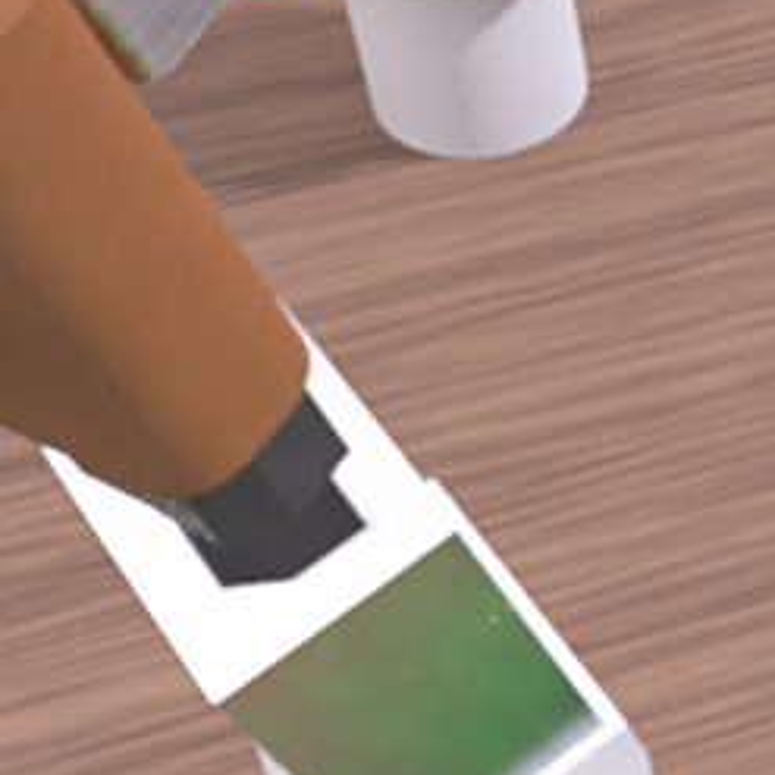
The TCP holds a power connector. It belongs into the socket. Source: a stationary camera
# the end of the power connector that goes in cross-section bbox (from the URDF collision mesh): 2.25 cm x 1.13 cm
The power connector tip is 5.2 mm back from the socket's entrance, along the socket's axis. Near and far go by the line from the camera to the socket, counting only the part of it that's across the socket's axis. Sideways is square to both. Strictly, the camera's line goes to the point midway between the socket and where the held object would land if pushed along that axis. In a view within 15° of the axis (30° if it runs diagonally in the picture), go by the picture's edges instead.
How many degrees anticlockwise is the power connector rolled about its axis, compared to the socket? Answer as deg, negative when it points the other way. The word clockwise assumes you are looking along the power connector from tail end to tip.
+21
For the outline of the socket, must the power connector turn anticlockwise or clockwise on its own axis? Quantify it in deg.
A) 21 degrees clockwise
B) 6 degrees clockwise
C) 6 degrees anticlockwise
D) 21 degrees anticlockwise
A
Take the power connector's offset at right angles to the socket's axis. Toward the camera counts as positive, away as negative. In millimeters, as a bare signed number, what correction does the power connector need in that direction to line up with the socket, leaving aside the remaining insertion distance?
-1.0
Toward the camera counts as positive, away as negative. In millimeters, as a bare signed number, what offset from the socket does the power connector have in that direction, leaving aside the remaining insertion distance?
1.0
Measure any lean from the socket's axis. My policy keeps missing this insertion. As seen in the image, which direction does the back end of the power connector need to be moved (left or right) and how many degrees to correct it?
Left, 2 degrees
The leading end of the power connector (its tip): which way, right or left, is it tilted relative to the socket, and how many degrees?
Left, 2°
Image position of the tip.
(202, 458)
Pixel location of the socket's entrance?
(241, 483)
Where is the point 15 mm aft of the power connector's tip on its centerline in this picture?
(98, 327)
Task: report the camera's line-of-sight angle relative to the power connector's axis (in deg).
48
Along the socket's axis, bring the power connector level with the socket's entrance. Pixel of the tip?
(237, 497)
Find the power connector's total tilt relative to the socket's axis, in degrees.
2
